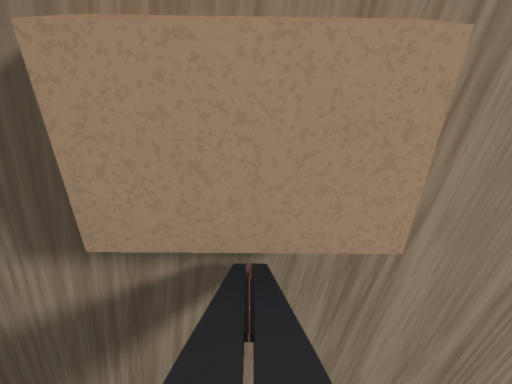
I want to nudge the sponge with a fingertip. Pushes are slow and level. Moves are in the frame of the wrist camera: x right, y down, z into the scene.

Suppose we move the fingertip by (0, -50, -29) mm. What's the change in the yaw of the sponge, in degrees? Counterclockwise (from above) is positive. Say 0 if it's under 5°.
0
